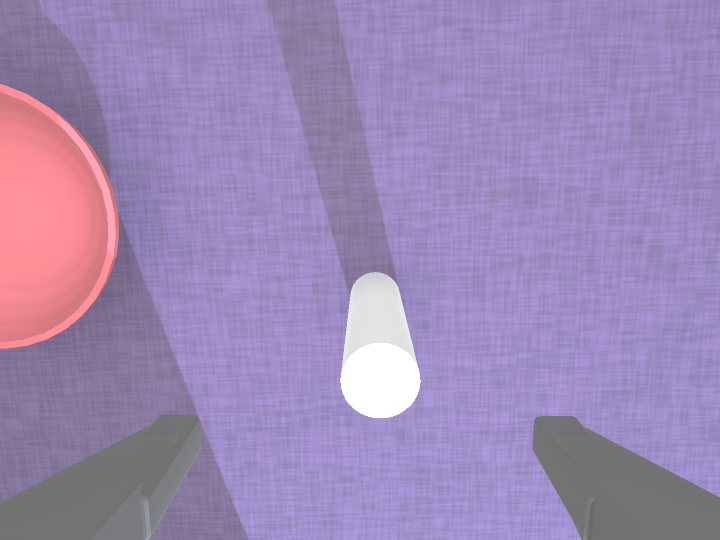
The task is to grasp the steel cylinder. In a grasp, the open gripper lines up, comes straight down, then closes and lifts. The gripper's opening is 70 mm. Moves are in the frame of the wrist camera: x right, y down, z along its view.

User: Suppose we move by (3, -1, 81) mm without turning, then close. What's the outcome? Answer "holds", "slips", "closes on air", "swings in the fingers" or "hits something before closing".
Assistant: holds
